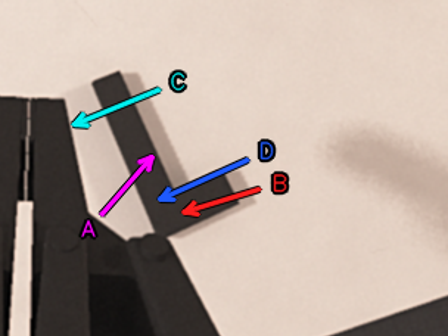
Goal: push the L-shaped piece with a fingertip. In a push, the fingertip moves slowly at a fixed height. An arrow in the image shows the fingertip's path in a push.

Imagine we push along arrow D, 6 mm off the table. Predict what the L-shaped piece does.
It slides, and turns clockwise by about 40° (seen from above).
